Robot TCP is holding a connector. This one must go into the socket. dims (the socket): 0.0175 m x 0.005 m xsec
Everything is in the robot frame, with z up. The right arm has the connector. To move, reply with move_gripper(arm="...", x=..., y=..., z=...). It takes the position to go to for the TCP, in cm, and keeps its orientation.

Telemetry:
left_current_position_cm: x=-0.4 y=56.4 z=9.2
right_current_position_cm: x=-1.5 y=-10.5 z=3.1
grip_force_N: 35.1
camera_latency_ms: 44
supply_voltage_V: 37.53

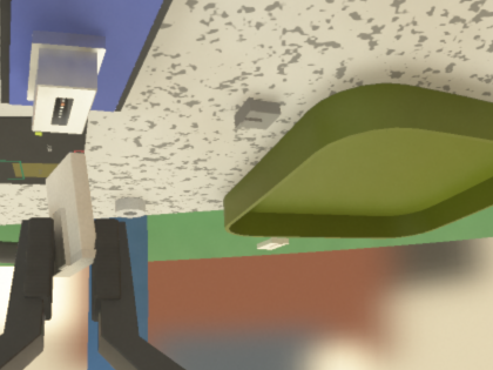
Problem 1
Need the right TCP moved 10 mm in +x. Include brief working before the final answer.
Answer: Now at x=-1.5 y=-10.5 z=3.1
Move by x=1.0 y=0.0 z=0.0
x: -1.5 + 1.0 = -0.5
y: -10.5 + 0.0 = -10.5
z: 3.1 + 0.0 = 3.1
Final answer: move_gripper(arm="right", x=-0.5, y=-10.5, z=3.1)
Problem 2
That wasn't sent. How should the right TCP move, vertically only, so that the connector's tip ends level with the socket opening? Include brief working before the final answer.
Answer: Now at x=-1.5 y=-10.5 z=3.1
Move by x=0.0 y=0.0 z=-1.8
x: -1.5 + 0.0 = -1.5
y: -10.5 + 0.0 = -10.5
z: 3.1 - 1.8 = 1.3
Final answer: move_gripper(arm="right", x=-1.5, y=-10.5, z=1.3)
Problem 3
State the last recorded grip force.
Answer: 35.1 N
